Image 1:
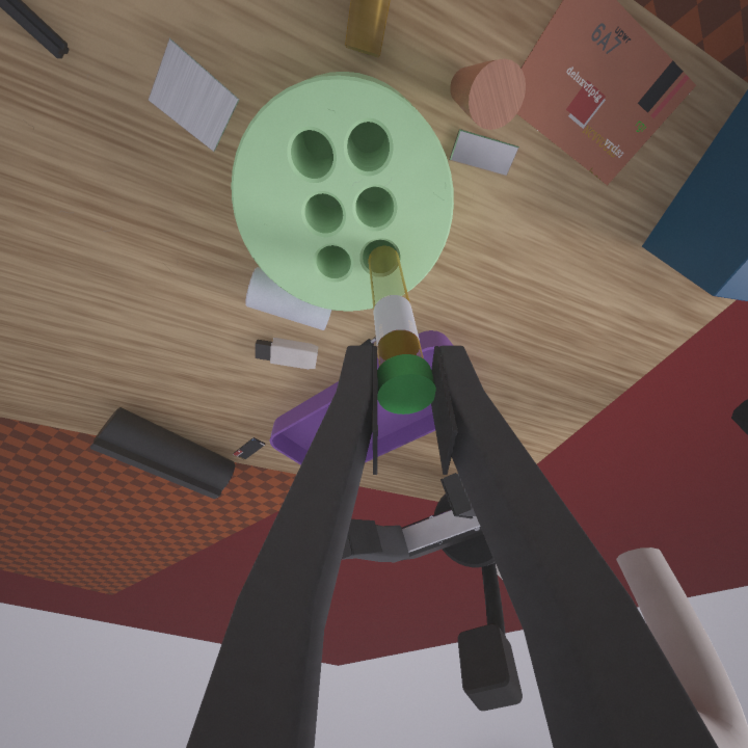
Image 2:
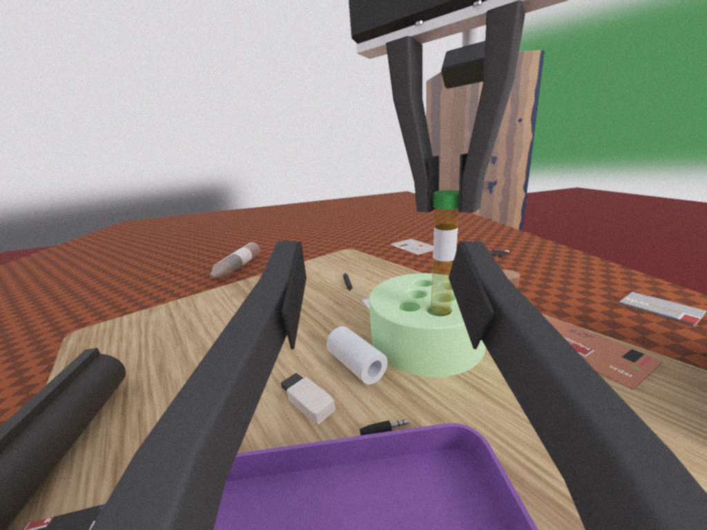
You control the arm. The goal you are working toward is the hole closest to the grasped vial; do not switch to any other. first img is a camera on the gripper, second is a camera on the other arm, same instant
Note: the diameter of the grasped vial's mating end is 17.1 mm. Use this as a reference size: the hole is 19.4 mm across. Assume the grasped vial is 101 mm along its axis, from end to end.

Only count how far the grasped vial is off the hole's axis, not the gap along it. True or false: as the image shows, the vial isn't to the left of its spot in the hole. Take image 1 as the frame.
True

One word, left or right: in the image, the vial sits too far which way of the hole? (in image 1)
right

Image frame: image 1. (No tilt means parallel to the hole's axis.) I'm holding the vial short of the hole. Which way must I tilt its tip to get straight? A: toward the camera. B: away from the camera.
B

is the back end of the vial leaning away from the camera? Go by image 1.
yes

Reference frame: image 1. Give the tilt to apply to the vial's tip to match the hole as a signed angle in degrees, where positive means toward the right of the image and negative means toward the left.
+2.3°

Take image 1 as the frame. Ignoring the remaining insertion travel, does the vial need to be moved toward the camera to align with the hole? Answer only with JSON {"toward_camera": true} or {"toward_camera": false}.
{"toward_camera": true}
